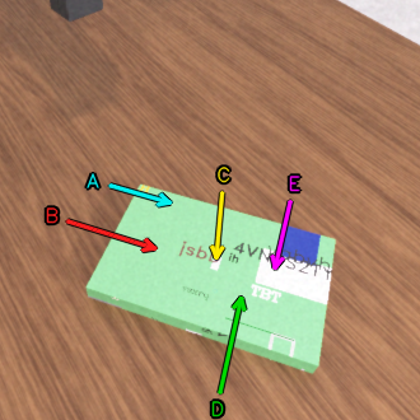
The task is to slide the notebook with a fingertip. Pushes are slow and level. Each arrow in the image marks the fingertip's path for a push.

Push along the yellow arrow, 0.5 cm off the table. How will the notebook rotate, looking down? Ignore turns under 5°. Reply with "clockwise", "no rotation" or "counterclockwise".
no rotation
